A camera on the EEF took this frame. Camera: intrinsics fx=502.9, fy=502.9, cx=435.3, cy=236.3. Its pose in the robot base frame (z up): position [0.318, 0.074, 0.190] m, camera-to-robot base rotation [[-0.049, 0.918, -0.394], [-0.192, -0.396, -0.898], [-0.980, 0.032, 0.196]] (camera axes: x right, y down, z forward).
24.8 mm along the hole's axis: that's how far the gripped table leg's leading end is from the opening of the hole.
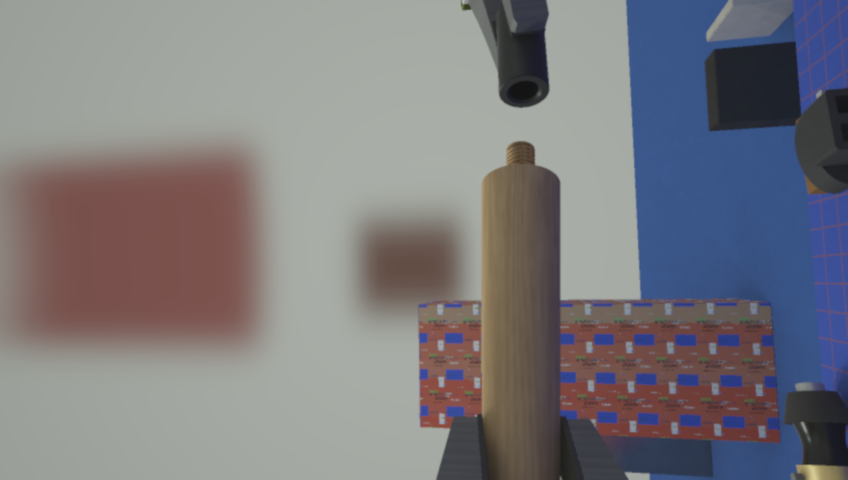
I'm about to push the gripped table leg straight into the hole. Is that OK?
Not yet. Swing the gripped table leg's rear end 2 degrees right and 3 degrees farther from the camera, pivoting on its tip. Move the gripped table leg 2 mm right and 1 mm farther from the camera. Then slide it straight in.
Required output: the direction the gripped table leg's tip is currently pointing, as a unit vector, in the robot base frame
[-1.00, -0.06, -0.01]
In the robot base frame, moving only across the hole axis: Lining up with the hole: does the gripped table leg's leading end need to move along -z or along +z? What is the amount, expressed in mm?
-z, 2 mm
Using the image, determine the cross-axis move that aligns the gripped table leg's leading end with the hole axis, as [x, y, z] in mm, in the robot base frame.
[-0.1, -1.2, -2.3]
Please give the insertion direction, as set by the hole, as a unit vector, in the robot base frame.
[-1.00, 0.00, 0.03]
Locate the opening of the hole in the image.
(524, 92)
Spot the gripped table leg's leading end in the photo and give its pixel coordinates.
(520, 149)
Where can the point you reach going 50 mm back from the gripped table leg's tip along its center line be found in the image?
(520, 285)
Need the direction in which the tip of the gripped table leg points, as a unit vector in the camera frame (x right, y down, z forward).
[0.07, -0.89, 0.44]
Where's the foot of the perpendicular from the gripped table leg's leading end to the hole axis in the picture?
(527, 150)
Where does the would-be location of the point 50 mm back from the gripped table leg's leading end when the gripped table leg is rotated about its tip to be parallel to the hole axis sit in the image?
(527, 288)
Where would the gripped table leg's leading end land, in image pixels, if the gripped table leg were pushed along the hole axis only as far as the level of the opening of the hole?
(517, 91)
